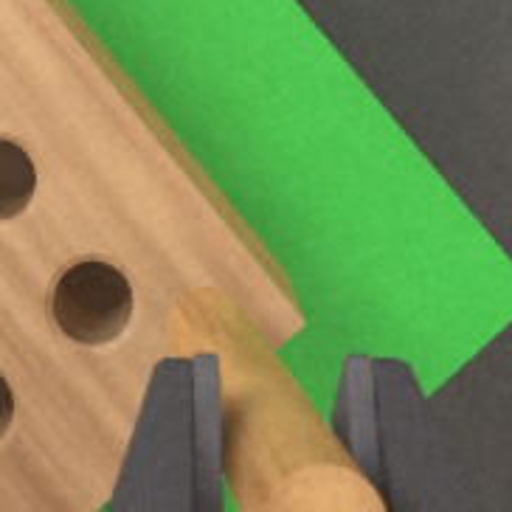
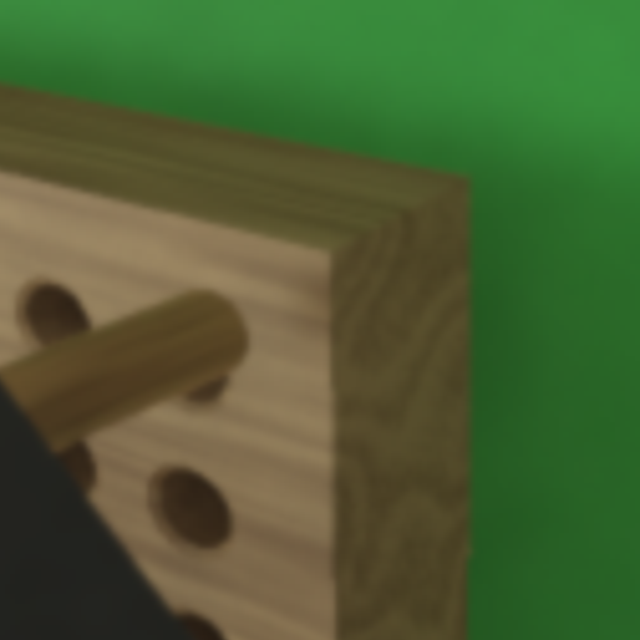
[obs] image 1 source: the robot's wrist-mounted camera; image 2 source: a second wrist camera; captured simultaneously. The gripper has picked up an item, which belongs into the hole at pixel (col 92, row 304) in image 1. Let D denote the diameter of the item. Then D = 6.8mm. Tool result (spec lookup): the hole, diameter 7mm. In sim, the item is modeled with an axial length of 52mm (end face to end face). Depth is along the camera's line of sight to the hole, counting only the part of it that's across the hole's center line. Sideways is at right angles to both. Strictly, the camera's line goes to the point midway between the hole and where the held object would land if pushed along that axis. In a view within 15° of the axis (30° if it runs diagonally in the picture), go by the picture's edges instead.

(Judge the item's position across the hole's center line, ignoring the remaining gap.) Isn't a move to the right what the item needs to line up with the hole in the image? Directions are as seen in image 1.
No
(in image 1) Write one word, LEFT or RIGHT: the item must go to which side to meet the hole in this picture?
LEFT
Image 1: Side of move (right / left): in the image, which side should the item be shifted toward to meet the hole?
Left
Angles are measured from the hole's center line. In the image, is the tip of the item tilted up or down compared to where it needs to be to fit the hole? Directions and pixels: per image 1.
down
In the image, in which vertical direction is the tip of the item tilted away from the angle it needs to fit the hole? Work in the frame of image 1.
Down
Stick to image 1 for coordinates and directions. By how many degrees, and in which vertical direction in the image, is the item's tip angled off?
2.5° down
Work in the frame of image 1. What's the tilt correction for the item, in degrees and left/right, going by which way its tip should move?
4.8° right
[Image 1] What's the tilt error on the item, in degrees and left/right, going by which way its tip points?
4.8° left
